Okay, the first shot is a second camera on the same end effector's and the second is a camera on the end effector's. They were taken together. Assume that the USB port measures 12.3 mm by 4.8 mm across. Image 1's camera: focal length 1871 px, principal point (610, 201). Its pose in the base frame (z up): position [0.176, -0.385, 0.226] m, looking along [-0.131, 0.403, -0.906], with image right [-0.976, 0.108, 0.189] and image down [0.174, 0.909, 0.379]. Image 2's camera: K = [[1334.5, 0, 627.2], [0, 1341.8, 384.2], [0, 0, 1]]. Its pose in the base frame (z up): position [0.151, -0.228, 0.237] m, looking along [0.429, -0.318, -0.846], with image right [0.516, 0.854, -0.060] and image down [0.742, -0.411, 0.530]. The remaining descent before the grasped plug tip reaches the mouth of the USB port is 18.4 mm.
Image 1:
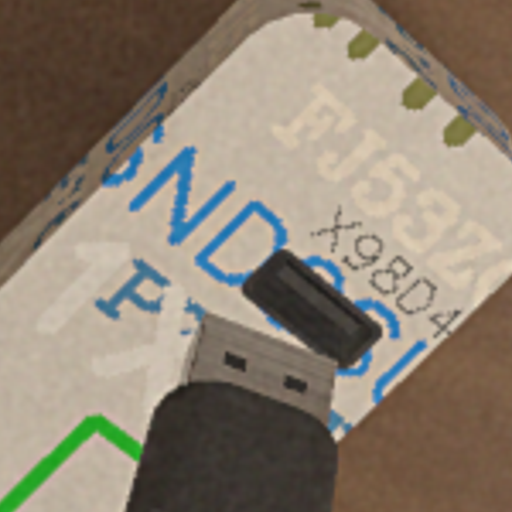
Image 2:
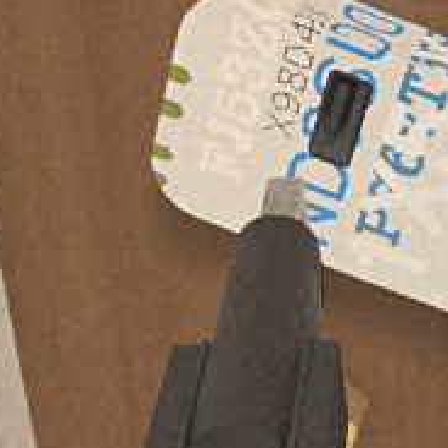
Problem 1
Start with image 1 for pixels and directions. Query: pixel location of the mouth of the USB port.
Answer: (312, 310)
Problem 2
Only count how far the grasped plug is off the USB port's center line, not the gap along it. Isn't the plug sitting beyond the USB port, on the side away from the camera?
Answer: No
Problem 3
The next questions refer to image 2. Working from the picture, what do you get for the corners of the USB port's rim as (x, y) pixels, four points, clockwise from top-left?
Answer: (334, 73), (368, 86), (344, 164), (312, 151)
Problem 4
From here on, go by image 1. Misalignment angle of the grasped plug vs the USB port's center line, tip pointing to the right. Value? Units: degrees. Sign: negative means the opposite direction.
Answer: 8.2
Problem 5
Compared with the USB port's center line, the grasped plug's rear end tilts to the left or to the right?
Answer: Left
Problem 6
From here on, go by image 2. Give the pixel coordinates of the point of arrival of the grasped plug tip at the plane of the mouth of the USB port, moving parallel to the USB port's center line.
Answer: (326, 162)
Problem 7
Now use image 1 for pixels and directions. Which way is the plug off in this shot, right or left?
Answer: It's off to the left.
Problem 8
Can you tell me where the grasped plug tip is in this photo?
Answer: (263, 355)
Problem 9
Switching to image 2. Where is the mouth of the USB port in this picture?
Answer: (339, 119)
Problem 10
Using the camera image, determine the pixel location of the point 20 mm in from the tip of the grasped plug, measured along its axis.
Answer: (275, 302)
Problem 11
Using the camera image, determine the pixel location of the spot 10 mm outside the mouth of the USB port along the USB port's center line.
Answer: (321, 147)
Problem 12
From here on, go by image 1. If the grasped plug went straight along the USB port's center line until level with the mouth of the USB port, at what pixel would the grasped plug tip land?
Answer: (258, 266)
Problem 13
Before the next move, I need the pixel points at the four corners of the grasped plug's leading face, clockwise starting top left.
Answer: (206, 309), (338, 360), (318, 399), (186, 349)
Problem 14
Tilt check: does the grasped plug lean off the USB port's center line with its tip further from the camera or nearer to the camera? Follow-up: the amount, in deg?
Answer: 6.6° nearer
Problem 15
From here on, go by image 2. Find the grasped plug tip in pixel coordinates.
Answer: (291, 218)
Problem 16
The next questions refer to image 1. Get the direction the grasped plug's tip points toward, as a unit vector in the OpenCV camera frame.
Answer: [-0.05, -0.49, 0.87]
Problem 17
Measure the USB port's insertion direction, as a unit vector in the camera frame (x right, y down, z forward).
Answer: [-0.19, -0.38, 0.91]
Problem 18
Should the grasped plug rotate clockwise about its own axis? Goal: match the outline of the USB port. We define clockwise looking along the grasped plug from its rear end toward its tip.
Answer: Yes
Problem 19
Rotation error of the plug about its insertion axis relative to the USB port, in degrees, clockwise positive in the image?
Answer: -20.3
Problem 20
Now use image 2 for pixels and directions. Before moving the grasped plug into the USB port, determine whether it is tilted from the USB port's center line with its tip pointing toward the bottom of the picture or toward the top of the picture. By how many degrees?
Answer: 4.7° up
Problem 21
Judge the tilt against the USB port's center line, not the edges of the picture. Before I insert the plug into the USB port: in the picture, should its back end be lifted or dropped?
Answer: Lifted
